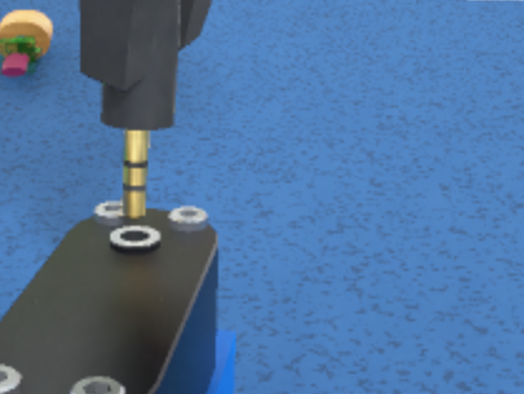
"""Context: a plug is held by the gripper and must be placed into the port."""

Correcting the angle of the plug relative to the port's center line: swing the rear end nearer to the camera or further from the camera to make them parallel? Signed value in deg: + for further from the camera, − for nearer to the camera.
-4
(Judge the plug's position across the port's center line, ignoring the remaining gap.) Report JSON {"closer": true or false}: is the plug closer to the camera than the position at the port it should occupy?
{"closer": false}
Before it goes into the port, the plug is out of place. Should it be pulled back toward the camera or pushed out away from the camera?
Pulled back
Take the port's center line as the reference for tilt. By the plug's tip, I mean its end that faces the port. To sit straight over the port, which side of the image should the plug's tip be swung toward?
Right
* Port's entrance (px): (134, 236)
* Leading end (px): (133, 216)
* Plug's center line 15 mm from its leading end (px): (137, 114)
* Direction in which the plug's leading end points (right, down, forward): [-0.04, 0.93, 0.37]
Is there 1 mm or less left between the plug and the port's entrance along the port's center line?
Yes
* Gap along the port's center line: 1 mm
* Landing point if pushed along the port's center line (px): (133, 221)
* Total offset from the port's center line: 6 mm
